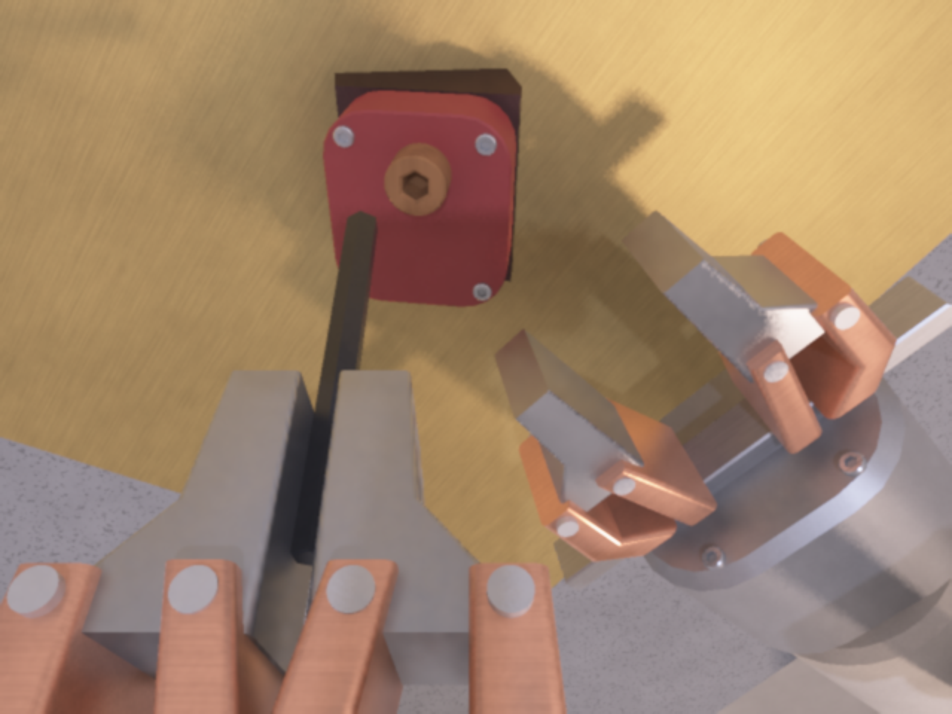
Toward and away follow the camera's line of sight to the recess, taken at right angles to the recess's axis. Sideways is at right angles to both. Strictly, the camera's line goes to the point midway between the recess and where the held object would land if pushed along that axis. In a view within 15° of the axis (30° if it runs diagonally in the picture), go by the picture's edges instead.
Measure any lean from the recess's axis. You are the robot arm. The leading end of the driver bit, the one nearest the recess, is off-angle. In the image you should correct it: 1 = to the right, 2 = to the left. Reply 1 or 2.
1
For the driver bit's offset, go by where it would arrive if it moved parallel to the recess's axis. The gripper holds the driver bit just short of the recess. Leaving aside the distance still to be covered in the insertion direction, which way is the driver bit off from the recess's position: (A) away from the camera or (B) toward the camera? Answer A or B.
B
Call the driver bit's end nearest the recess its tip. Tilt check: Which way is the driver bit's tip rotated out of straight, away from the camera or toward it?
The tip is rotated 11° toward the camera.
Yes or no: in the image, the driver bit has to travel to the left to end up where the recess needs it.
No
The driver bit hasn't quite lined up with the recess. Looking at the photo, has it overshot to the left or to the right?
It has overshot to the left.
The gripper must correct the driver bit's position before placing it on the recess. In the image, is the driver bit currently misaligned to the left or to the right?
To the left
